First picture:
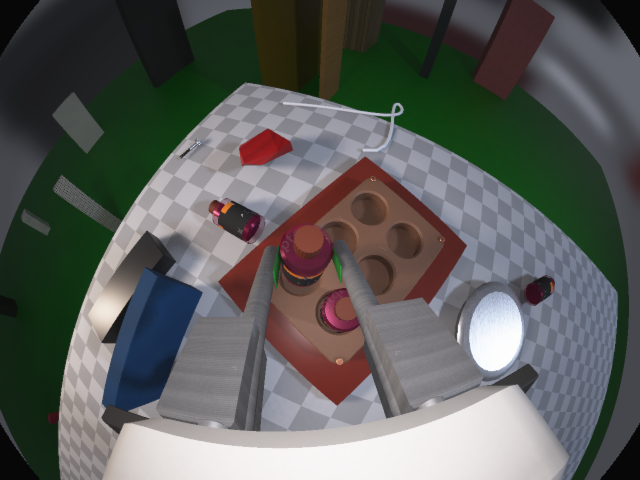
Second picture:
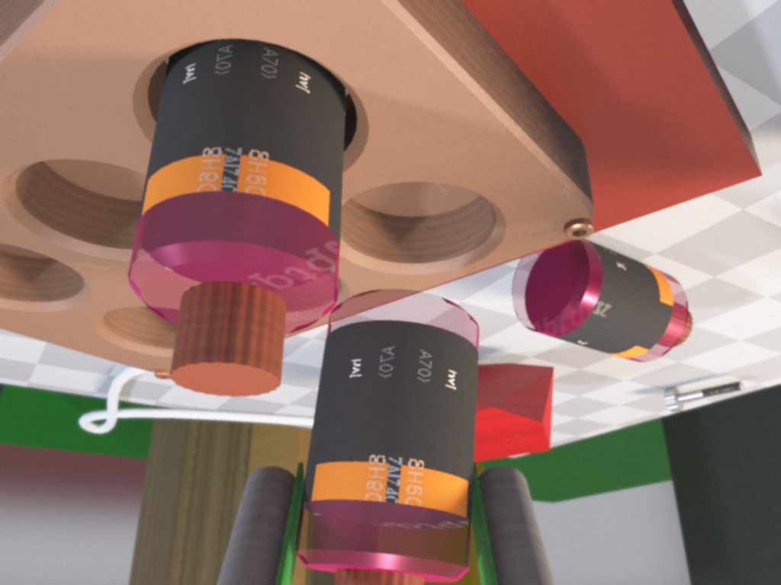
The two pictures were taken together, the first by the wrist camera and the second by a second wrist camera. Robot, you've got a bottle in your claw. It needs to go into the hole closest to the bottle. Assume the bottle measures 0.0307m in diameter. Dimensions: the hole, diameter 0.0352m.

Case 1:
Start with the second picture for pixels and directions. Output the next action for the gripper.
Swing the bottle's rear end 6 degrees right, pivoting on its leading end. Shift the bottle 2.6 mm right. Then slide it straight in.
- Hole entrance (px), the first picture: [300, 273]
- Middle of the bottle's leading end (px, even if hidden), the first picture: [302, 267]
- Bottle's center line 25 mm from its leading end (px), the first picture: [304, 258]
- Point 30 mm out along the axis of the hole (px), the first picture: [298, 264]
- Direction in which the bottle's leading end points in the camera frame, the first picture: [-0.13, 0.36, 0.93]
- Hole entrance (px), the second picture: [415, 233]
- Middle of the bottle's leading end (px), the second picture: [404, 317]
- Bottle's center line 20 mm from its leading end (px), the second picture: [395, 412]
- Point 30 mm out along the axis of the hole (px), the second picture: [418, 363]
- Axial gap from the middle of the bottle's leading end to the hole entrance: 20.1 mm
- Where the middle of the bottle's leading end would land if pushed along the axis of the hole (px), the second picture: [404, 233]
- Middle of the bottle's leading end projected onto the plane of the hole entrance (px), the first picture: [303, 273]

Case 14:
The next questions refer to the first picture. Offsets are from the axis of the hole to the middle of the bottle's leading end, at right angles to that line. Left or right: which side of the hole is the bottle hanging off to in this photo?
right

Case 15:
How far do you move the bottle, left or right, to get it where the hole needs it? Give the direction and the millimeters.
2.6 mm left
